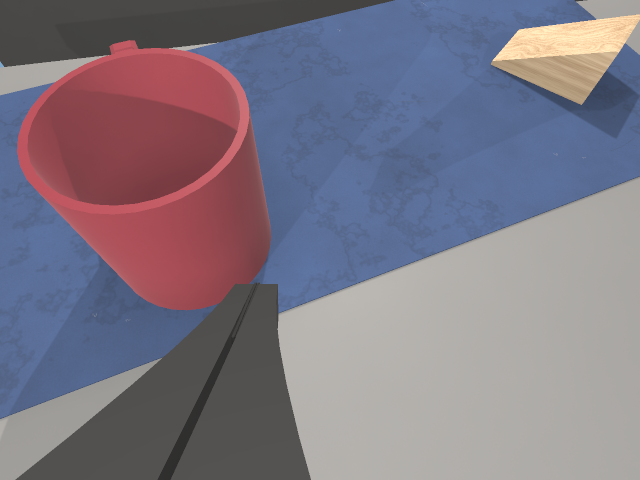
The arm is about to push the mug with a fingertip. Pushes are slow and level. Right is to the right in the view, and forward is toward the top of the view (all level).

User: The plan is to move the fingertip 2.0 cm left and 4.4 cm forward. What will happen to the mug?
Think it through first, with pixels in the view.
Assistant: The push goes from [257, 299] to [218, 203].
In the view, it goes mostly up.
The center of mass is at [173, 190]. Projected to the push's height, it's at [162, 166].
The push's line passes right of the center of mass.
Pushing up, right of the center of mass, turns it counterclockwise.
Answer: It slides, and turns counterclockwise by about 5° (seen from above).
